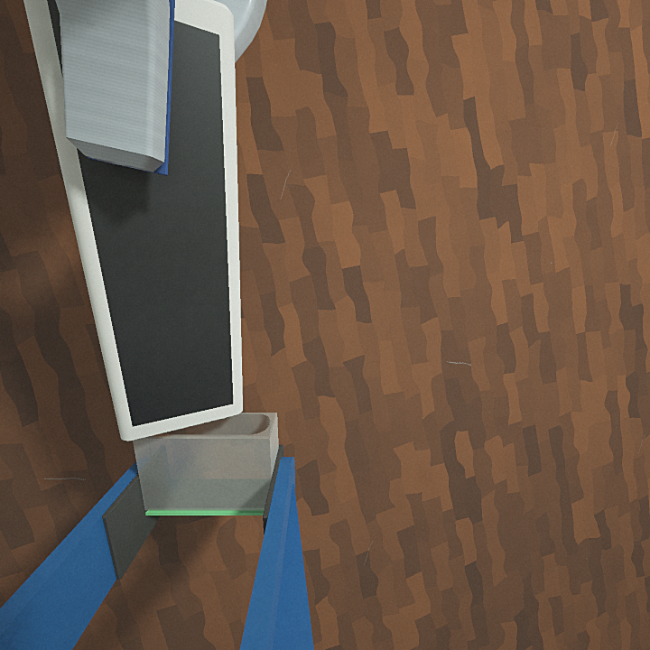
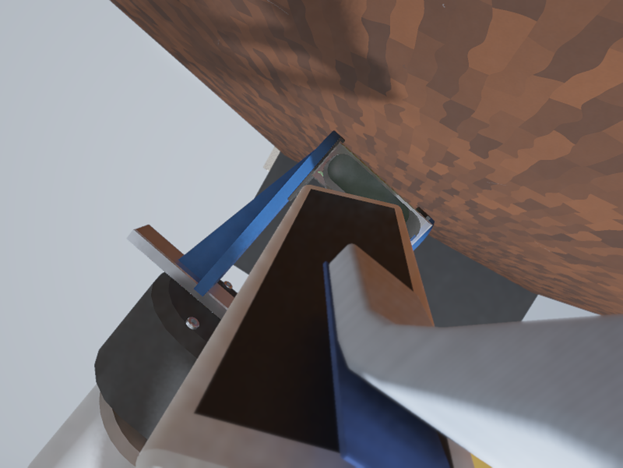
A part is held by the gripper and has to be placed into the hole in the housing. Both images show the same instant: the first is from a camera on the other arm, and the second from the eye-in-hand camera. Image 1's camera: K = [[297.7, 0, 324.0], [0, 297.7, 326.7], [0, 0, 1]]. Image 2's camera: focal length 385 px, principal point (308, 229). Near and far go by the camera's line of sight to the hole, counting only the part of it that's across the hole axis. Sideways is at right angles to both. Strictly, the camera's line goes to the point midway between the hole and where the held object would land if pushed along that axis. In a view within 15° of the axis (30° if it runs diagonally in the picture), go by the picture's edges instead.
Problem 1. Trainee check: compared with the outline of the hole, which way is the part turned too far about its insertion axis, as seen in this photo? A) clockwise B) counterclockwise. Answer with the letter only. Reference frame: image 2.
B
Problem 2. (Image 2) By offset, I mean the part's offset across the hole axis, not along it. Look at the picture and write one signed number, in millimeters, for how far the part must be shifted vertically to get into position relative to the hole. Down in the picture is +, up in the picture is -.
-1 mm
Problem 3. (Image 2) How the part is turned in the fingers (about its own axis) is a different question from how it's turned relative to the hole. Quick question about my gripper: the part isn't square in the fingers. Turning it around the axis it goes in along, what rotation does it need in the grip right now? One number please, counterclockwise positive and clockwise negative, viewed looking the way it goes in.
-29°
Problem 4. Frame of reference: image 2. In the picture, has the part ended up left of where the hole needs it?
Yes
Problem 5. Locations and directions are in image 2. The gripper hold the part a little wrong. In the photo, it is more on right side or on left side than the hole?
Left side
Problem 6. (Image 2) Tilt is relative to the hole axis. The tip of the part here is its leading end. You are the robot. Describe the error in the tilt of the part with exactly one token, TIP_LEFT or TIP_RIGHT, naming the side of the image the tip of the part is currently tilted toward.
TIP_RIGHT
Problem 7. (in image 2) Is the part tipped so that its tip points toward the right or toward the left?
Its tip points toward the right.
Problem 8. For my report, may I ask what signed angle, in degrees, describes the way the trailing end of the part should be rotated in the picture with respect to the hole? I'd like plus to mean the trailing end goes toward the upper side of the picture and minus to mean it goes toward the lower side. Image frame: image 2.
+9°
